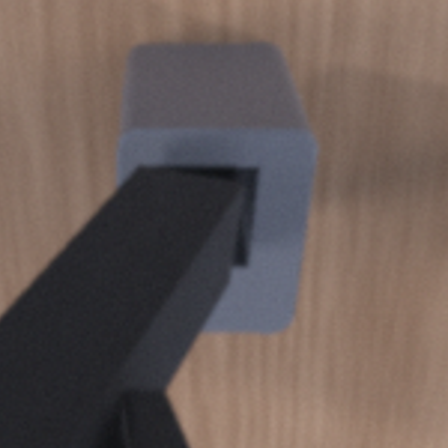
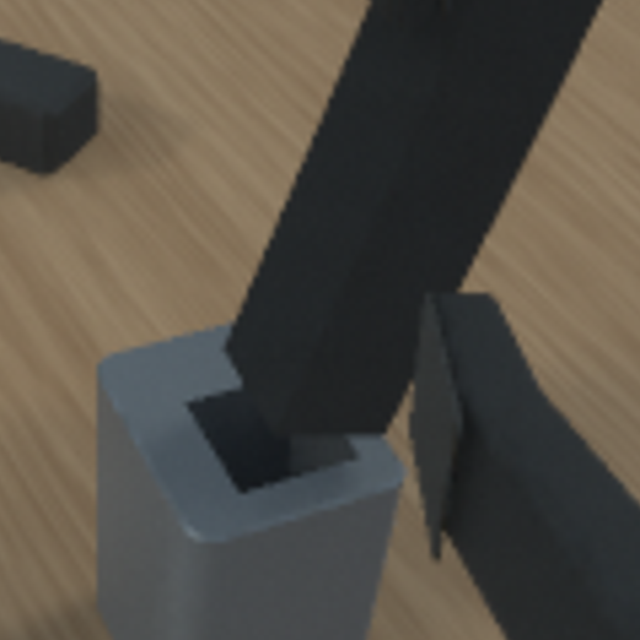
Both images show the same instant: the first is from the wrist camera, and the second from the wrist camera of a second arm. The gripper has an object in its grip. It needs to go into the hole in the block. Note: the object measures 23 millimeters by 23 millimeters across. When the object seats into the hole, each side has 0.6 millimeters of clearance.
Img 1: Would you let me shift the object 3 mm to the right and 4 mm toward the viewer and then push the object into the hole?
Not yet. That move goes the wrong way. Tilt the object's back end 18 degrees to the right, pivoting on its tip. Roll it 3 degrees anticlockwise, as seen from its back end. Move the object 3 mm to the right and 4 mm away from the viewer. Then push it straight in.
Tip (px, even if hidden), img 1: (186, 222)
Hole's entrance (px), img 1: (199, 218)
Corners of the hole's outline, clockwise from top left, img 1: (148, 165), (259, 166), (248, 267), (144, 266)
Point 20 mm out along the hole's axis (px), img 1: (203, 256)
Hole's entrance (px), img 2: (271, 429)
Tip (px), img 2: (301, 397)
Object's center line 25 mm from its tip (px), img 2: (354, 283)
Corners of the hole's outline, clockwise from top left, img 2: (184, 402), (300, 370), (361, 457), (239, 494)
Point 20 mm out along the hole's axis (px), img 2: (281, 347)
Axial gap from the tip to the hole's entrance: 10 mm
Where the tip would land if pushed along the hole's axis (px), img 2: (295, 436)
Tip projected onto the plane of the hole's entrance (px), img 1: (185, 204)
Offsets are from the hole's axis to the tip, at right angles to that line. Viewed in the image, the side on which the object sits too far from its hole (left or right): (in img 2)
Right
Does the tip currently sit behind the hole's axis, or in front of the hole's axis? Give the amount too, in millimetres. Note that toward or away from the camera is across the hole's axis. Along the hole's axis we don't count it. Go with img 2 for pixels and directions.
1 mm in front
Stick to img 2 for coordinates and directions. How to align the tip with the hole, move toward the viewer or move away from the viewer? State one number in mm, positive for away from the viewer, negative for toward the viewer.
1
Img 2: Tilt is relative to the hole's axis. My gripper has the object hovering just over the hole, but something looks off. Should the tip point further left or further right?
Further right.
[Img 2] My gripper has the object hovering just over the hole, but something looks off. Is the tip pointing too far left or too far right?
Too far left.
